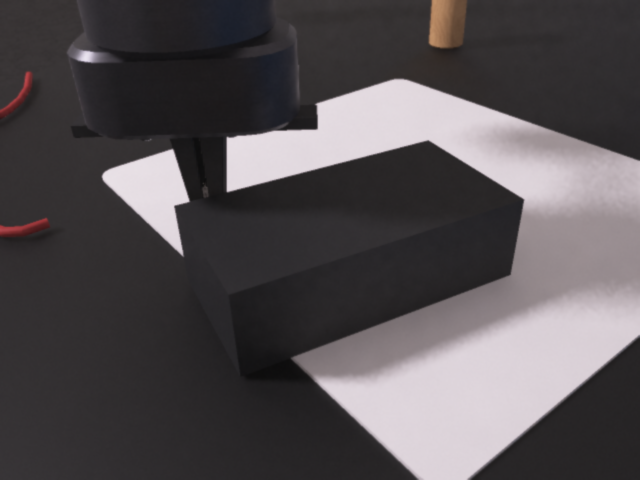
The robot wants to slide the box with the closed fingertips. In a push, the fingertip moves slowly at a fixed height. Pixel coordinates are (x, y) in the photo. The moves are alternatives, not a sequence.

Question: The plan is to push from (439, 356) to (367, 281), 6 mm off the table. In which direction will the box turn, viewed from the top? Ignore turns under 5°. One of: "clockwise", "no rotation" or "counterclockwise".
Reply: no rotation

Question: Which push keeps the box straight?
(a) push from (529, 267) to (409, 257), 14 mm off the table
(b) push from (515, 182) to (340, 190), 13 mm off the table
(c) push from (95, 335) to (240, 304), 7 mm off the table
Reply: (c)

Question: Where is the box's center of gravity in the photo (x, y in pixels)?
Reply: (347, 241)

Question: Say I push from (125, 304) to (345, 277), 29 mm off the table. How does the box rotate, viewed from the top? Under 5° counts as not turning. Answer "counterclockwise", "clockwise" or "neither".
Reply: counterclockwise

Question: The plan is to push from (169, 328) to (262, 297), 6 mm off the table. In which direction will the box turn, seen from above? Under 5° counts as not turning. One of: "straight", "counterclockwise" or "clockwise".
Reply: straight

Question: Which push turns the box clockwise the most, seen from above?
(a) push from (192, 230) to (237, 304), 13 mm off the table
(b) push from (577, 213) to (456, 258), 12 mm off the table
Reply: (b)
